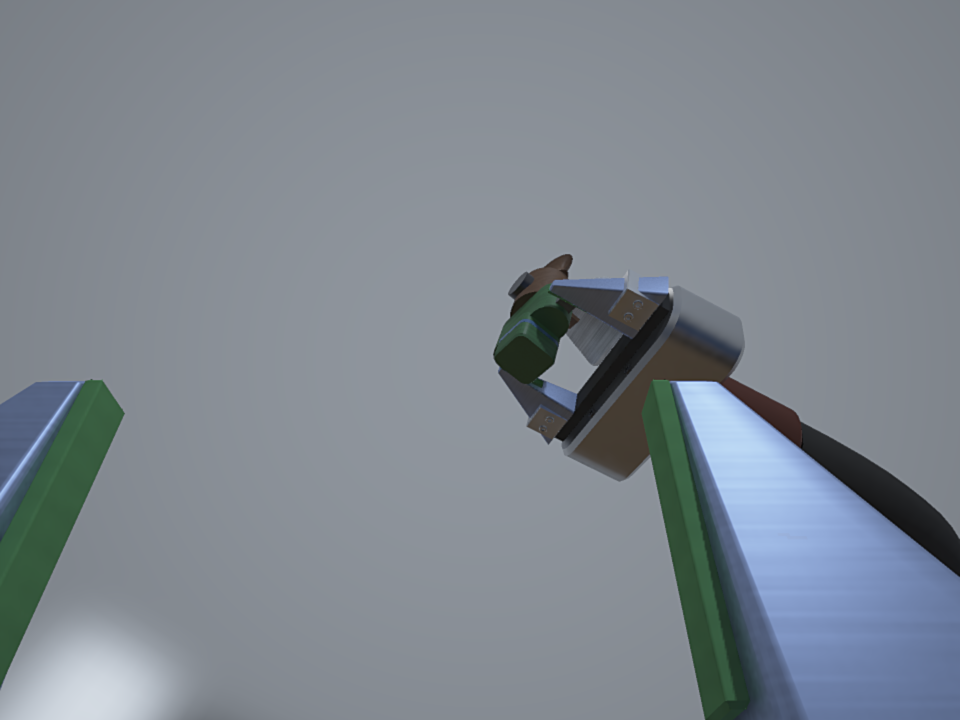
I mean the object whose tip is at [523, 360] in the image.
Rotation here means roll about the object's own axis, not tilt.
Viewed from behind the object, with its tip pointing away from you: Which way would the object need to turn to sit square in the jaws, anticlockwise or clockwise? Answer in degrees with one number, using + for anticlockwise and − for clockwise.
-13

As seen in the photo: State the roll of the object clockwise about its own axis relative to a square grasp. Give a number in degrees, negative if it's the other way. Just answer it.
13

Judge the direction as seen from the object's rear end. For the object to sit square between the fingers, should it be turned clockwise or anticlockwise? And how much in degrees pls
clockwise, 13°

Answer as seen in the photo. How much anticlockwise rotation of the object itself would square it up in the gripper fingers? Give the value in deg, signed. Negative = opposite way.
13
